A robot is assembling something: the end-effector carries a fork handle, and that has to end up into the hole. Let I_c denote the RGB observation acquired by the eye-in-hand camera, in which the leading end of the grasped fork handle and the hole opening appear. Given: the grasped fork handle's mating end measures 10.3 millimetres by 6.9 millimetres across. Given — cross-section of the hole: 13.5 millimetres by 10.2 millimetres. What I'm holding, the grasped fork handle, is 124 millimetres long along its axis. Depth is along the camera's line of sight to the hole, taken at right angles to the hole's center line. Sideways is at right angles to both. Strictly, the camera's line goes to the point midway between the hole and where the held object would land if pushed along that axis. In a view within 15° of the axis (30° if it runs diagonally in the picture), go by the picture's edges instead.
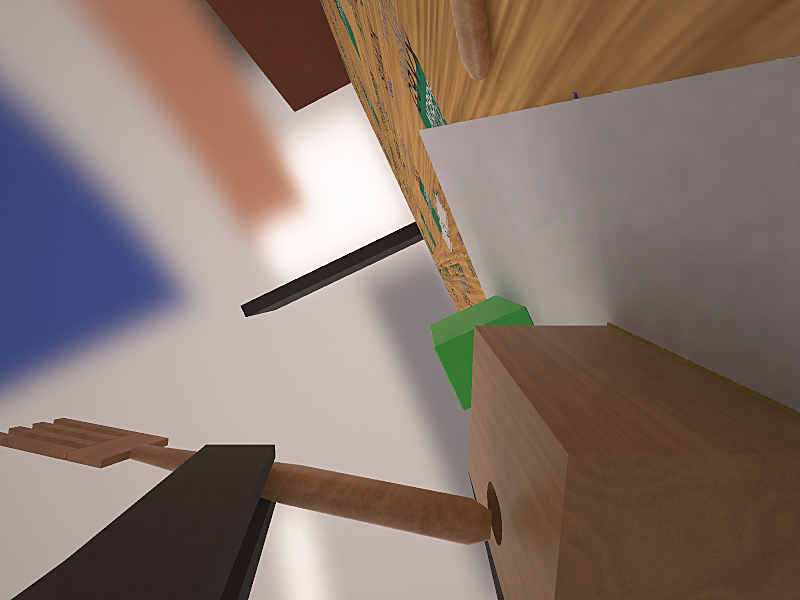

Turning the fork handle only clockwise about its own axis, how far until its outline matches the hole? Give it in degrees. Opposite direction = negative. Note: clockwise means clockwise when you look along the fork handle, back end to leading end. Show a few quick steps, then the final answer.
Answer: Across its leading end, its midline runs from x=489, y=536 to x=491, y=514
Matched to the hole, that would run from x=489, y=534 to x=491, y=516
So it's rolled about 16° counterclockwise
=> +16
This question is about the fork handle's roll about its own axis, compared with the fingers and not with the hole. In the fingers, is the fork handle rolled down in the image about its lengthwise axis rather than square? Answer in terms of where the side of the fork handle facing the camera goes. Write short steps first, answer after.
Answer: Across its leading end, its midline runs from x=489, y=536 to x=491, y=514
Square in the fingers, that would run from x=489, y=534 to x=491, y=516
So it's rolled about 16° up in the image
=> no
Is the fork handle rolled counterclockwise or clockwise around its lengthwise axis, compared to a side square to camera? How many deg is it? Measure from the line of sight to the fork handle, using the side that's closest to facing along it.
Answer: clockwise, 25°
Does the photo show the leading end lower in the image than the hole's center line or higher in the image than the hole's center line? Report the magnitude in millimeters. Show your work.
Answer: Leading end at x=490, y=525, hole at x=494, y=511
Gap along the axis ≈ 2.9 mm
Pushed straight in, it lands at x=505, y=525
Its miss has a component of 13.3 px down in the image
Scale that way ≈ 5.56 px/mm
Offset = 13.3 / 5.56 = 2.4 mm
=> lower, 2.4 mm
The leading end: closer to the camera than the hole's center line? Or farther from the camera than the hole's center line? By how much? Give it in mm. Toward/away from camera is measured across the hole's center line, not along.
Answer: closer, 9.0 mm
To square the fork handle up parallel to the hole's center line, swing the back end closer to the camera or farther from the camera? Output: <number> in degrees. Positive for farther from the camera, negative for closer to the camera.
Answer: -10
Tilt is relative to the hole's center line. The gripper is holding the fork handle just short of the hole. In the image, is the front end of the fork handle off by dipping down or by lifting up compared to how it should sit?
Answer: down
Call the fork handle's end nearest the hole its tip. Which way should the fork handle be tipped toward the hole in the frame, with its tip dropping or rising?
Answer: rising
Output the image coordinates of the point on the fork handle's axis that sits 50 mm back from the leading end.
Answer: x=265, y=478
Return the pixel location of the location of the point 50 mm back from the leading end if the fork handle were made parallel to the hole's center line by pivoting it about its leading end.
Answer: x=236, y=525
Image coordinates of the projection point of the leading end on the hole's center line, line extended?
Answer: x=481, y=511
